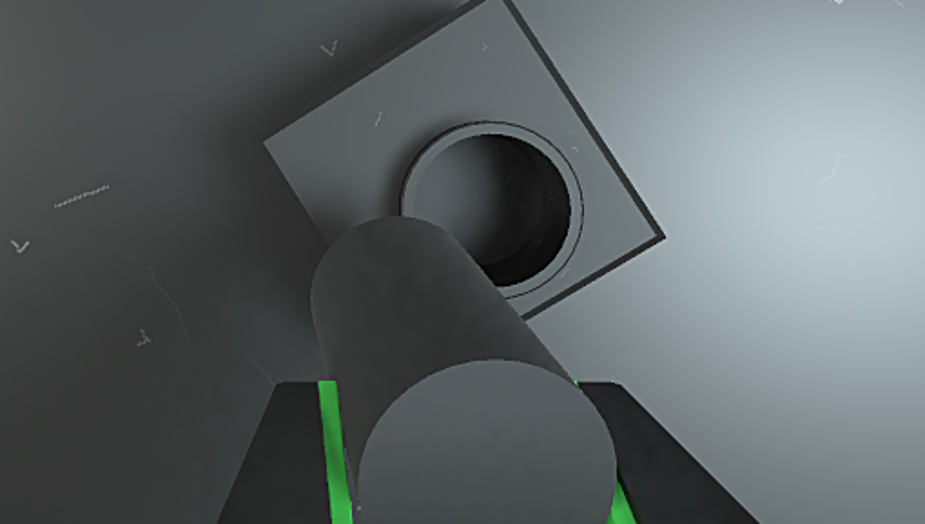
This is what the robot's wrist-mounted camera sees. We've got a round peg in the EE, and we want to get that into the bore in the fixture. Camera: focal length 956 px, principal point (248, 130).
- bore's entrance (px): (491, 210)
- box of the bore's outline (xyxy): [413, 134, 570, 287]
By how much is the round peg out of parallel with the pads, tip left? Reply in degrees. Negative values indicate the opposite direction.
1
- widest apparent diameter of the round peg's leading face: 169 px
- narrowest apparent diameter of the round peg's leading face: 158 px
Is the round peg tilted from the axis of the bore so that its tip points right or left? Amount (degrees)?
left, 8°
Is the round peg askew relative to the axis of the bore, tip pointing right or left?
left
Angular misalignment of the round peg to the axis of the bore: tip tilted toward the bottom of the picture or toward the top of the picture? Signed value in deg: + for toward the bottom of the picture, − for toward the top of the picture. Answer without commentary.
-10
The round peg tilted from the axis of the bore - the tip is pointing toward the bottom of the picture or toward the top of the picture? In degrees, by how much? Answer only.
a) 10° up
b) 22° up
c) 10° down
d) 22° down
a
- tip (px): (394, 297)
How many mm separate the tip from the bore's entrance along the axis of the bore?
Can't tell exactly from nearly end-on: probably 2 to 19 mm. A side view would settle it.
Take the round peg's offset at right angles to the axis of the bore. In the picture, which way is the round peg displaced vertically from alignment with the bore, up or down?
Down
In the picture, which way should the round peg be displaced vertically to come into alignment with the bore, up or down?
Up
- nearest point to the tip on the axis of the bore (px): (506, 221)
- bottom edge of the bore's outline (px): (491, 287)
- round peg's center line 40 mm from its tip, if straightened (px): (407, 368)
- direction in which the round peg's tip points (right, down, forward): [-0.03, -0.18, 0.98]
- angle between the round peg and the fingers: 18°
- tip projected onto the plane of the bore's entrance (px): (391, 279)
